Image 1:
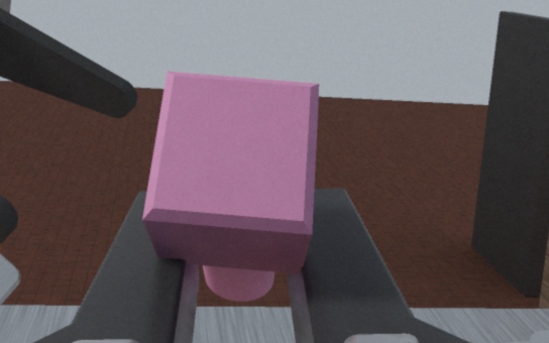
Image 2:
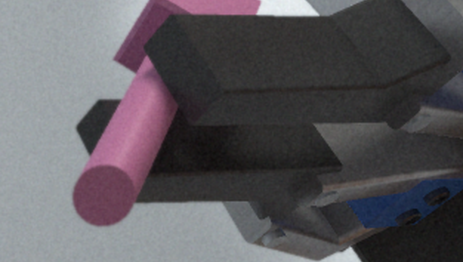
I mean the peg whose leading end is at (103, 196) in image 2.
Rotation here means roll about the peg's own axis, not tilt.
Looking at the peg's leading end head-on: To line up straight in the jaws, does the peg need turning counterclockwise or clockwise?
clockwise
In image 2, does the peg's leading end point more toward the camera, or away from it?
toward
